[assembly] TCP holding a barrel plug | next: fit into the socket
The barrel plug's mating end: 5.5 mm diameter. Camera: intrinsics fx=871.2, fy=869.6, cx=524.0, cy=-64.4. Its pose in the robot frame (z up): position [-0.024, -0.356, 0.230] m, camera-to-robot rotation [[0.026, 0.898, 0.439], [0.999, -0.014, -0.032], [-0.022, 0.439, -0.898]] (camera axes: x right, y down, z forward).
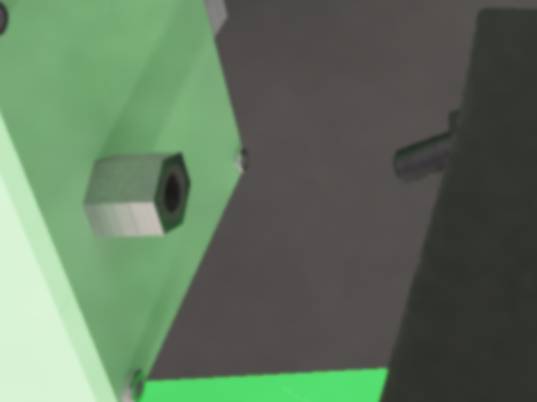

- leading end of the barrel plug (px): (398, 168)
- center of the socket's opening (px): (173, 192)
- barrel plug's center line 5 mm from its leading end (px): (427, 157)
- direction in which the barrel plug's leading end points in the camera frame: [-0.92, 0.36, 0.12]
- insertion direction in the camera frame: [-1.00, 0.05, 0.05]
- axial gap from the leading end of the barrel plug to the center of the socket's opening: 37 mm
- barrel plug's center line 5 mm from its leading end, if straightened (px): (430, 167)
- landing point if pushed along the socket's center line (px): (168, 176)

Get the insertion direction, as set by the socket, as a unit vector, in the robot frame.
[0.04, -1.00, 0.00]

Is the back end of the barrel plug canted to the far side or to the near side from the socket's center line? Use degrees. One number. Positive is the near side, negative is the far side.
9

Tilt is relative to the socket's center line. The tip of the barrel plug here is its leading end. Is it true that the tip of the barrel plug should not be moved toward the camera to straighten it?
No

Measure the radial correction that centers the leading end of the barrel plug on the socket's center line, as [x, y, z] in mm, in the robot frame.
[3.2, 0.1, 0.0]

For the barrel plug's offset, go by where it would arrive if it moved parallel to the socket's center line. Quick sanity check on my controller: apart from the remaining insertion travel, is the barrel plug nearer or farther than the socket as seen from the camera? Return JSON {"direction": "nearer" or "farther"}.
{"direction": "nearer"}

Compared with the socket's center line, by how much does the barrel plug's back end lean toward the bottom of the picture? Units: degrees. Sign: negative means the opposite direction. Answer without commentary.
-17

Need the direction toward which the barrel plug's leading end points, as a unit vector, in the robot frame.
[0.35, -0.93, 0.08]
